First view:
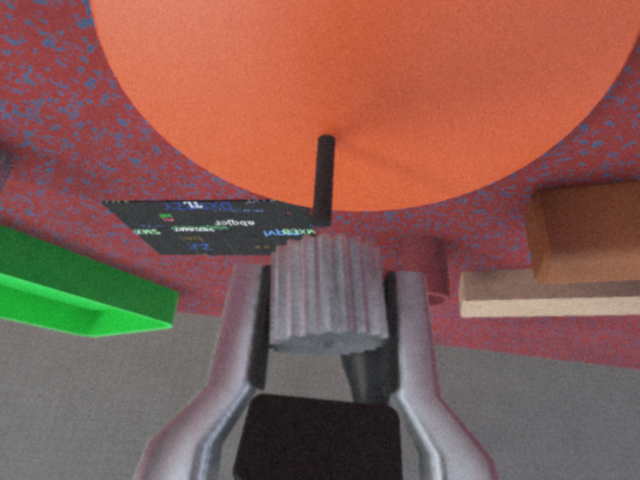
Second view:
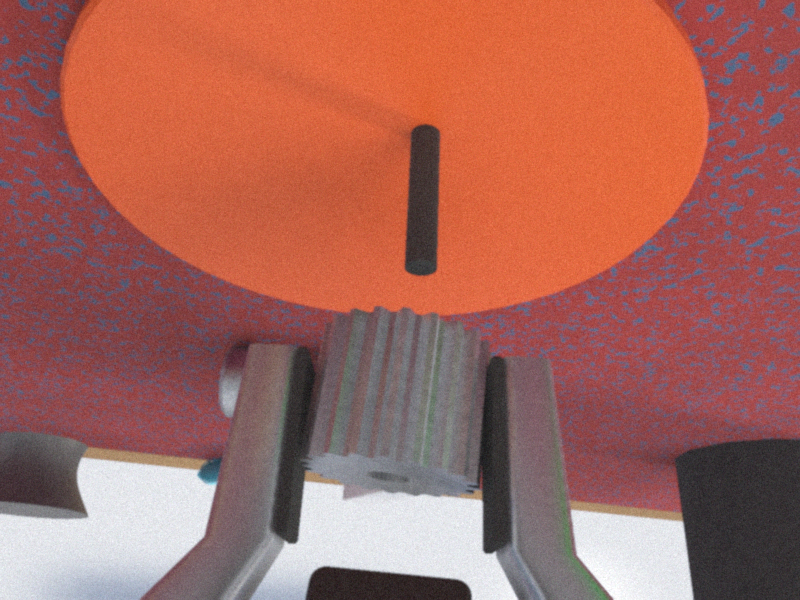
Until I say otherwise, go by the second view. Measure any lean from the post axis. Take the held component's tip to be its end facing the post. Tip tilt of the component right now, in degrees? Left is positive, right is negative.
-5°

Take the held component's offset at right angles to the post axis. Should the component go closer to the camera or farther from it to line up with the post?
Closer

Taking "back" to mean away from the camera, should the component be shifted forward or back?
forward

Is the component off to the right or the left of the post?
It's off to the left.

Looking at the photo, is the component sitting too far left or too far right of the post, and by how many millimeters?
Too far left, 1.7 mm

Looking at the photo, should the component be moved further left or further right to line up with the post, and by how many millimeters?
Further right, 1.7 mm
